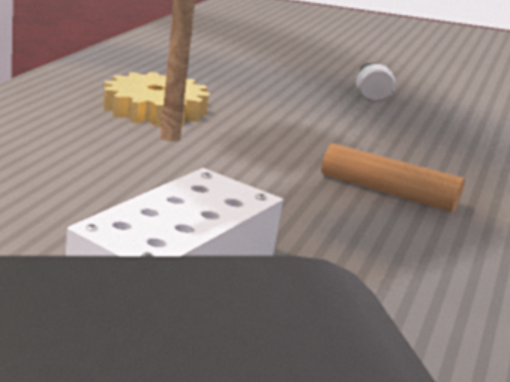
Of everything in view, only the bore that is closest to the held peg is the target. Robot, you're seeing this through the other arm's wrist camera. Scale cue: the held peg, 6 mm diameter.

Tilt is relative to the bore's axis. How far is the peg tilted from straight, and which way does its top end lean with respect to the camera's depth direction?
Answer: 7 degrees, top end away from the camera
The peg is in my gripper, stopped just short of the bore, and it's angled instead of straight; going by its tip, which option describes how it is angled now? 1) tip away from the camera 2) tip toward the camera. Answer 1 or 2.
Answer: 2
